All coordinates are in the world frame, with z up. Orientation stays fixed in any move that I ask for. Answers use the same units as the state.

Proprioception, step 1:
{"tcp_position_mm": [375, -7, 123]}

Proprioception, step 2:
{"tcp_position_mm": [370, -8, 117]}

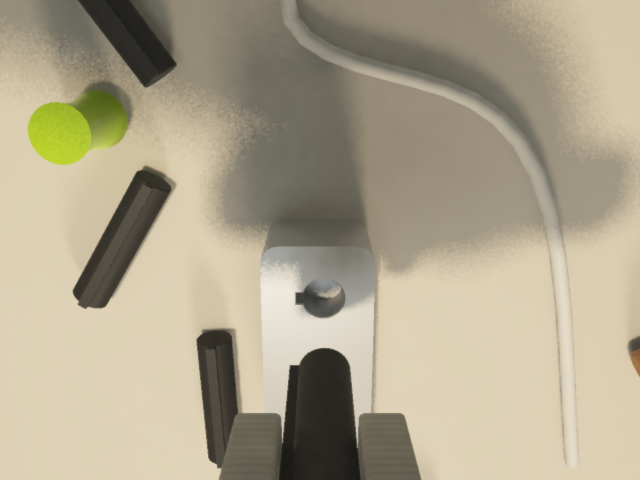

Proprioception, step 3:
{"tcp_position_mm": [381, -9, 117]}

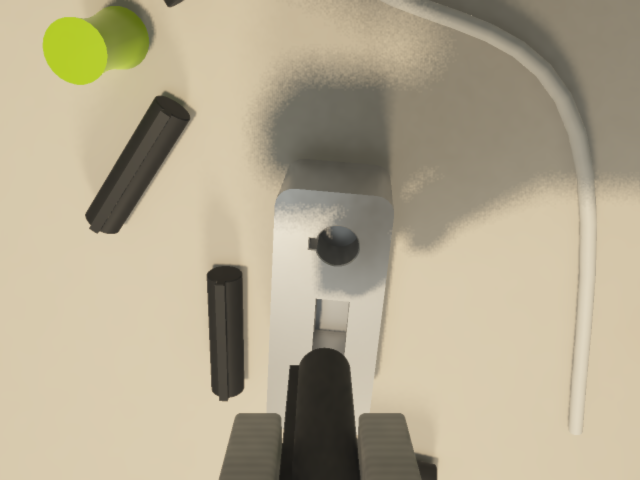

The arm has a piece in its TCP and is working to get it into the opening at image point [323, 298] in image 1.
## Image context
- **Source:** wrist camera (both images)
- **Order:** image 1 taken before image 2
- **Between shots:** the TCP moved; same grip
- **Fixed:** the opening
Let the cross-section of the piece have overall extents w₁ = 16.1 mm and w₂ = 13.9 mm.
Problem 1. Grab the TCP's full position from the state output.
[381, -9, 117]
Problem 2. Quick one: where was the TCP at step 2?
[370, -8, 117]
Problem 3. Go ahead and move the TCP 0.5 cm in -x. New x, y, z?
[376, -9, 117]
